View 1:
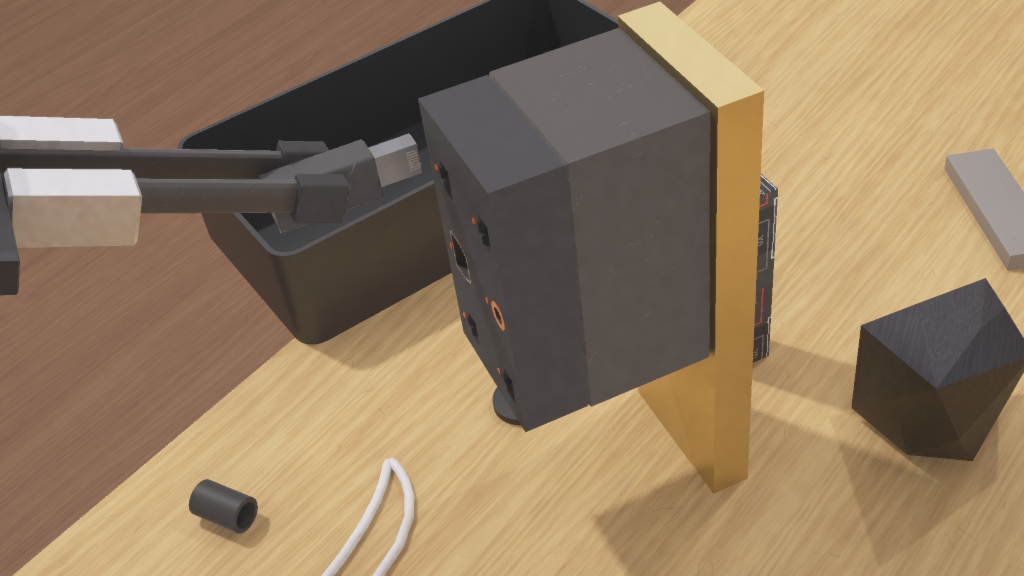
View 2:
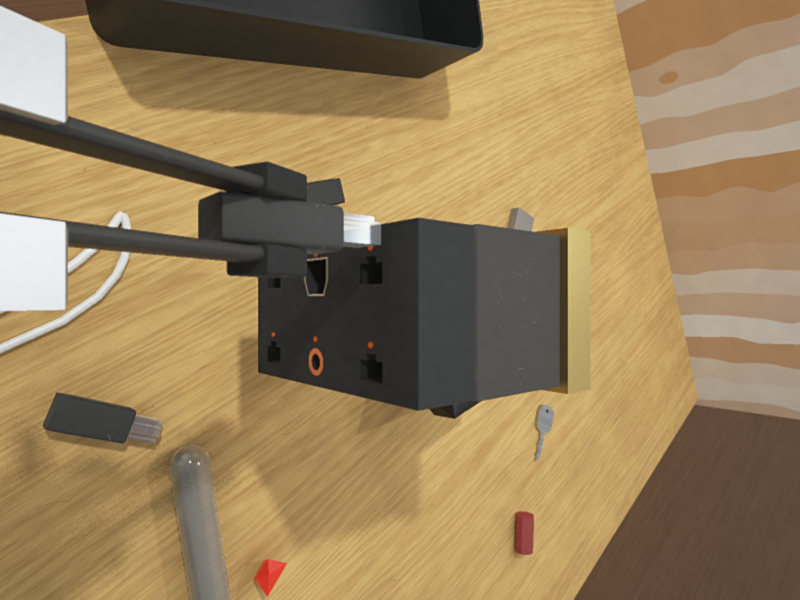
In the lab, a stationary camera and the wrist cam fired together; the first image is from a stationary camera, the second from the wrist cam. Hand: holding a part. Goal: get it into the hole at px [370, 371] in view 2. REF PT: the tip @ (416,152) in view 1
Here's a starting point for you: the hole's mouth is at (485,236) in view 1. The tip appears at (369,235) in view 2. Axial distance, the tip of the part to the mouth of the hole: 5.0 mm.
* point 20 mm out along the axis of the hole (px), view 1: (424,259)
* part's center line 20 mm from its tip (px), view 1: (358,173)
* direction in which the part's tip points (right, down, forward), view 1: [0.91, -0.35, 0.23]
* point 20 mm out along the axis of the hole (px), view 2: (317,377)
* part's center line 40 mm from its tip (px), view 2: (246,223)
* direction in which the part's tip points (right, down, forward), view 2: [0.76, 0.00, 0.65]
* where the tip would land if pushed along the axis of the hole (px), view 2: (382,236)
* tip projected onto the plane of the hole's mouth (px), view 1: (430,147)
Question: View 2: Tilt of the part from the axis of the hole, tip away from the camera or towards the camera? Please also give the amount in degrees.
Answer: 0.0°
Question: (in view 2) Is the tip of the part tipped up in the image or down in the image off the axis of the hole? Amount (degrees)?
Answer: 0.0°
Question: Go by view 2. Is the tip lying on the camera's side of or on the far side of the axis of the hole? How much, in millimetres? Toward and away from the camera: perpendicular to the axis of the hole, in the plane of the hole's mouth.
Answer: camera's side, 6.6 mm
